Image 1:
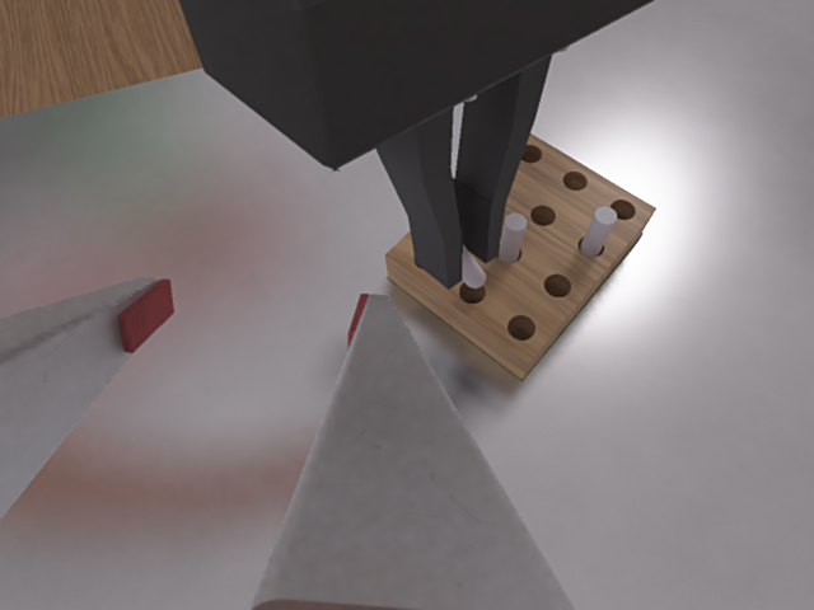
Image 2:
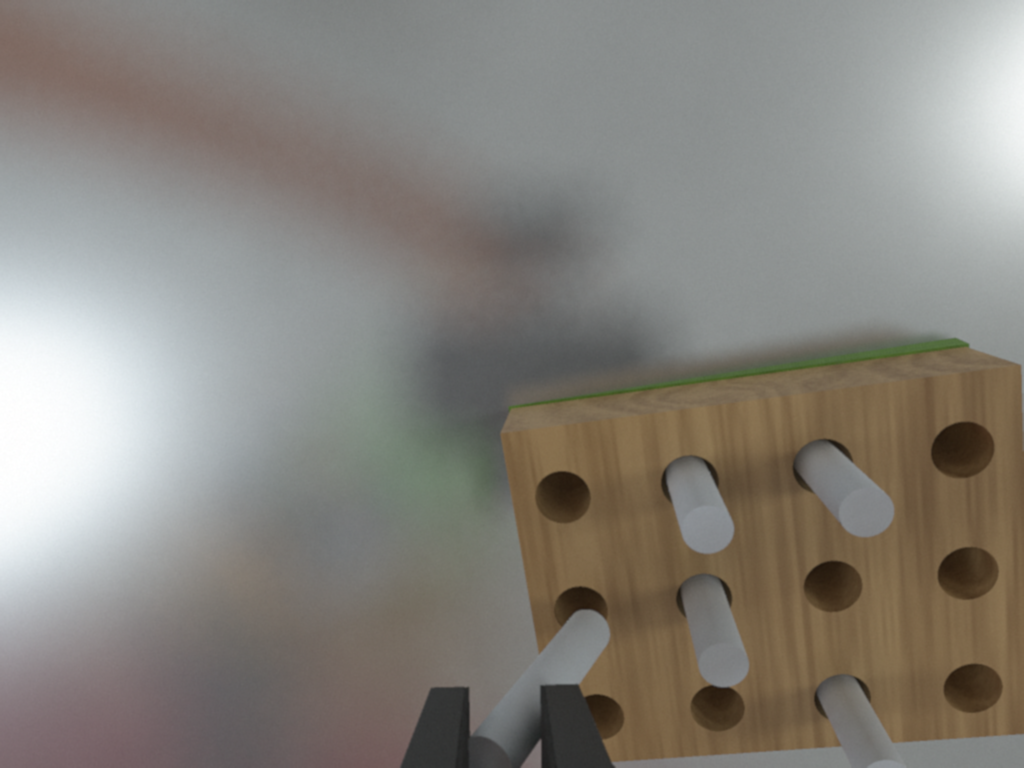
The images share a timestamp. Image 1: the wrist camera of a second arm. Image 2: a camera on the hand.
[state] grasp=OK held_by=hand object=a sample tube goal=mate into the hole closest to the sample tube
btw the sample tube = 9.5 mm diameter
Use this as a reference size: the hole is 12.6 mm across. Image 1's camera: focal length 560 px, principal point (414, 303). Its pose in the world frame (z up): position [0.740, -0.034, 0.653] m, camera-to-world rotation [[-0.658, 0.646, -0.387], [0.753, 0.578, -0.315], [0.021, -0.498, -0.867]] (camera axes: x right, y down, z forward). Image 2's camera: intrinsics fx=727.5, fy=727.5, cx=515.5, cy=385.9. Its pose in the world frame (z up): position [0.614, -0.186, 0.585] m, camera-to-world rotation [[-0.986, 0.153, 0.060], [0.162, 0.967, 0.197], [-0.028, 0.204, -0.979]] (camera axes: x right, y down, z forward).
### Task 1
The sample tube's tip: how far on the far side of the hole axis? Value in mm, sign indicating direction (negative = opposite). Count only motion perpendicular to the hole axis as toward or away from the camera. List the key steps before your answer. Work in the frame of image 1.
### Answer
Image 1: leading end at (475, 278), hole at (472, 291)
Image 2: leading end at (591, 628), hole at (580, 610)
Let g be the gap along the axis, d the offset away from image 1's camera, and s the offset to the right in image 1
s ≈ 0.8 mm
In image 1 it looks 6.2 mm out along the axis: 0.47 g + 0.88 d = 6.2
In image 2 it looks 3.5 mm out along the axis: 0.49 g - 0.58 d + 0.65 s = 3.5
Solving: g = 8.8 mm, d = 2.3 mm
Answer: +2.3

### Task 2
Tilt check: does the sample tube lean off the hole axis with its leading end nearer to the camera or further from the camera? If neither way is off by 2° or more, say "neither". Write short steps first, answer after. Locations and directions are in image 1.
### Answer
Leading end at (475, 278)
20 mm back along its center line: (466, 266)
If it were straight, that would be at (479, 255)
The difference has a component of 11.1 px nearer to the camera
At about 2.04 px/mm, that's 11.1 / 2.04 = 5.4 mm
Its back end leans asin(5.4 / 20) = 16° that way, so its leading end points further from the camera
Answer: further

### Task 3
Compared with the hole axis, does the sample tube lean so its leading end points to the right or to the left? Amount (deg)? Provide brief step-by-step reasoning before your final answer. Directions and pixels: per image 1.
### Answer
Leading end at (475, 278)
20 mm back along its center line: (466, 266)
If it were straight, that would be at (479, 255)
The difference has a component of 11.5 px to the left
At about 2.38 px/mm, that's 11.5 / 2.38 = 4.8 mm
Its back end leans asin(4.8 / 20) = 14° that way, so its leading end points to the right
Answer: 14° right
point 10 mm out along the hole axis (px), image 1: (473, 281)
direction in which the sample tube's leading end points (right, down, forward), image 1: [0.31, 0.21, 0.93]
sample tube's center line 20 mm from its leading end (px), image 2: (553, 676)
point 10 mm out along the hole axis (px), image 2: (580, 634)
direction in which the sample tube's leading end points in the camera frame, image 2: [0.46, -0.19, 0.87]
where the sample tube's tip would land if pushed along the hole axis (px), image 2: (591, 607)
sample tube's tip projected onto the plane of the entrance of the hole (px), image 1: (474, 287)

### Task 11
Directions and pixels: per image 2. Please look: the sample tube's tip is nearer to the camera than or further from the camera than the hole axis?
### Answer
nearer

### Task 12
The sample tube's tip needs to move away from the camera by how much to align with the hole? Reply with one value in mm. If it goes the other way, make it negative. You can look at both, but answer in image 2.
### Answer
+0.9

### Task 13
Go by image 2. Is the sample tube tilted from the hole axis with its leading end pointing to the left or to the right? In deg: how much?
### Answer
21° right
